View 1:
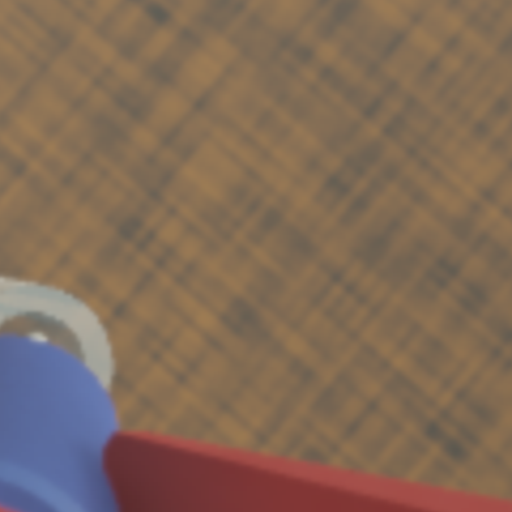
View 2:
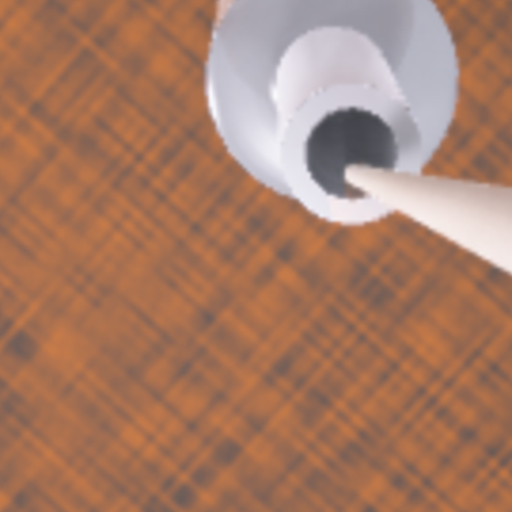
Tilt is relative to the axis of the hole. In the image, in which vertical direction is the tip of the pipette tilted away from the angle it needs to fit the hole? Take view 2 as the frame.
Down

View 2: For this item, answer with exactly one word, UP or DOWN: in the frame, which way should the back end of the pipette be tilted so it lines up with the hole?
DOWN

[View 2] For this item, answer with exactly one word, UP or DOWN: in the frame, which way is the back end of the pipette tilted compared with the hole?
UP

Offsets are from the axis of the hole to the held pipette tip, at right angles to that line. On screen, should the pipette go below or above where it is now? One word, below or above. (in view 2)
above

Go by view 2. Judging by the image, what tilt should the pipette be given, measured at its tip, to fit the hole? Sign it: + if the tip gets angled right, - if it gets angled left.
29°

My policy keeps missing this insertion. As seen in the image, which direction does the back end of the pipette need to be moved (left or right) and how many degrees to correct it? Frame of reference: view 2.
Left, 29 degrees

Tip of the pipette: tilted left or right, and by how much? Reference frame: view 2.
Left by 29°
